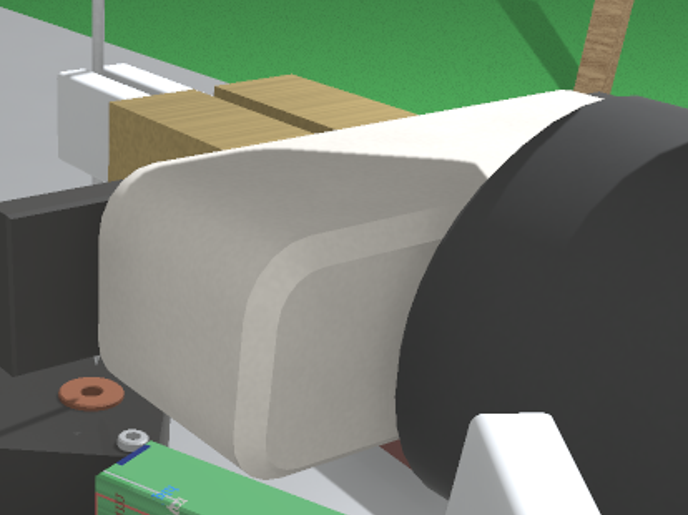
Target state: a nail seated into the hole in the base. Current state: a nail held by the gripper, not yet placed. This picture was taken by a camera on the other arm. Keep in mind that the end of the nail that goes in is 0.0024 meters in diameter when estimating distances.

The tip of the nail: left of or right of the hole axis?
right
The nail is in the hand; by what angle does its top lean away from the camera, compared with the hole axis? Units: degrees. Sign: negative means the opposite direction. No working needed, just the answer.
0
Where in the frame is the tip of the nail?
(96, 364)
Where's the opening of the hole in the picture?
(91, 390)
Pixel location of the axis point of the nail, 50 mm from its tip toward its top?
(97, 136)
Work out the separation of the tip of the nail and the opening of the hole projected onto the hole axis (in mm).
6.9 mm
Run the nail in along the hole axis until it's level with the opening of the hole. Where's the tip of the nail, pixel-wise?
(96, 391)
